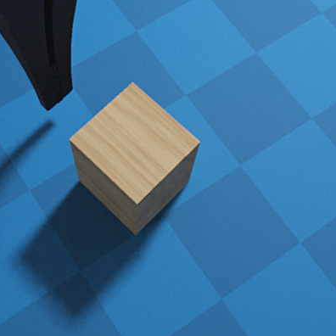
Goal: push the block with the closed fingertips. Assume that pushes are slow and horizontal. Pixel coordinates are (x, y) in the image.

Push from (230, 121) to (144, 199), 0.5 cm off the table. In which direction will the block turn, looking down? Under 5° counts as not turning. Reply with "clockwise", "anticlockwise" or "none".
clockwise
